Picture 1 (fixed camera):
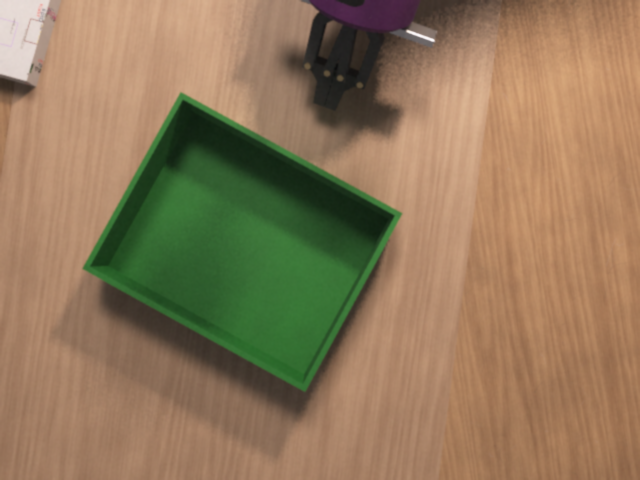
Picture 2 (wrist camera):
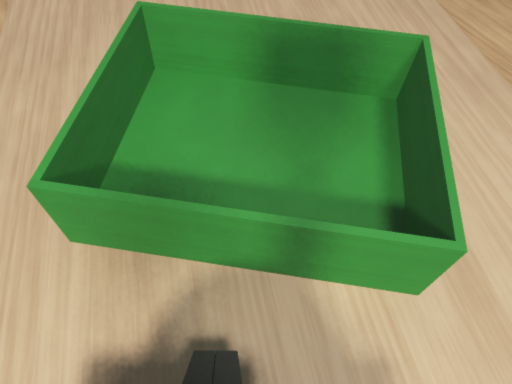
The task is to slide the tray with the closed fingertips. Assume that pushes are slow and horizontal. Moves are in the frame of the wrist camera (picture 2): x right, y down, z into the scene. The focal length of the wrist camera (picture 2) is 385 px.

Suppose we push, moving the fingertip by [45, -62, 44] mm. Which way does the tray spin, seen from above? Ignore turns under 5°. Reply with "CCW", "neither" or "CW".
CCW
